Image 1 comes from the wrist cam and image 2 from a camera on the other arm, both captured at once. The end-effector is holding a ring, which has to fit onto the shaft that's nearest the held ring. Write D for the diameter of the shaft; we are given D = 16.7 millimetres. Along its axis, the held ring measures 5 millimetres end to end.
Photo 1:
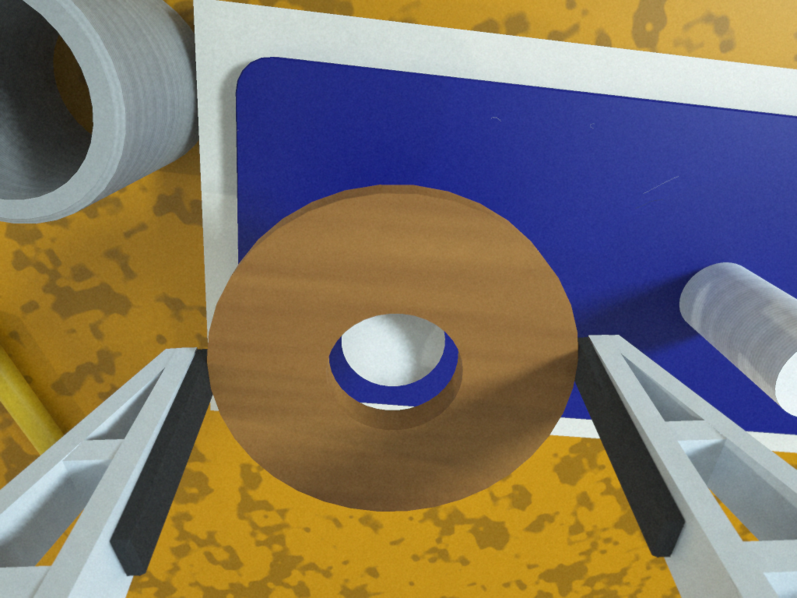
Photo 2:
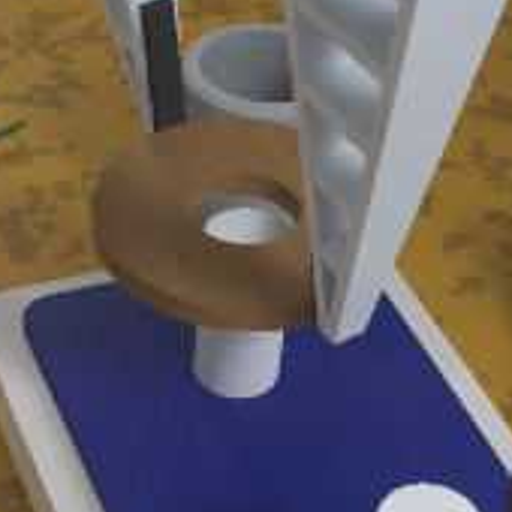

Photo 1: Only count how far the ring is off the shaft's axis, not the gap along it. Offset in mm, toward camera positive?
-2 mm
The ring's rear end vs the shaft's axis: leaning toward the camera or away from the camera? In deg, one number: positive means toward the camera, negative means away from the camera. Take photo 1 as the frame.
-1
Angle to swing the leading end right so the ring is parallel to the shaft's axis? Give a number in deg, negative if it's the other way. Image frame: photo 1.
1
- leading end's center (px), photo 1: (393, 357)
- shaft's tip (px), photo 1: (393, 342)
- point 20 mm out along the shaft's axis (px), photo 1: (395, 418)
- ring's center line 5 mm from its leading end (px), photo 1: (394, 374)
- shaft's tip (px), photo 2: (249, 236)
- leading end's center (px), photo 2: (242, 229)
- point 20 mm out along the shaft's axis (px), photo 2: (257, 147)
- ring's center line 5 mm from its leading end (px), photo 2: (244, 208)
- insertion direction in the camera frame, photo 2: [0.03, 0.73, 0.68]
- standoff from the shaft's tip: 0.002 m
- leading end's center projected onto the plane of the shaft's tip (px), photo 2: (241, 238)
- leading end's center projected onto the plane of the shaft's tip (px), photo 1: (393, 350)
